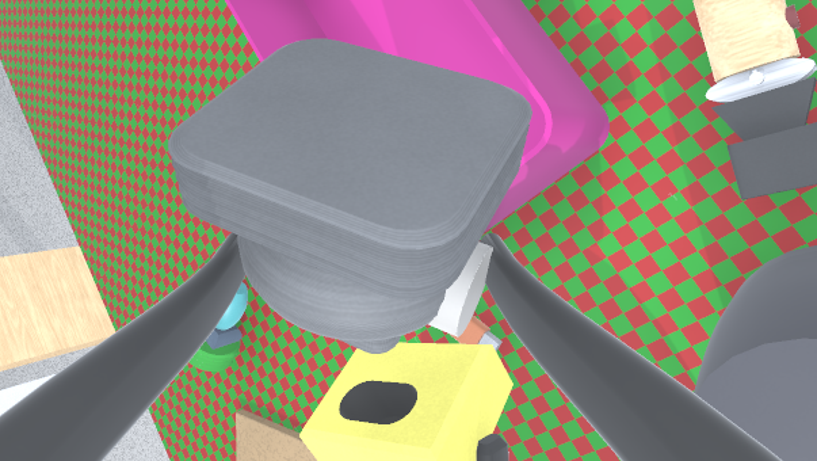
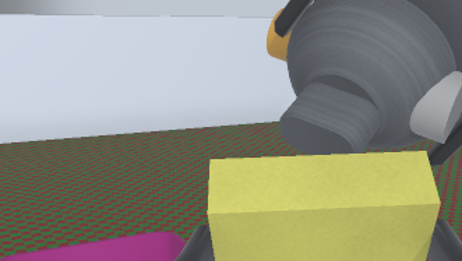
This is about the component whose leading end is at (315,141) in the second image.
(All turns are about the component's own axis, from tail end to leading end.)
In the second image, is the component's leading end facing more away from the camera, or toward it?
Toward
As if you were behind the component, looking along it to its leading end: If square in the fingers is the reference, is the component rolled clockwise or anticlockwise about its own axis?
Clockwise
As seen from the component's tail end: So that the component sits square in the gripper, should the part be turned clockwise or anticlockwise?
Anticlockwise
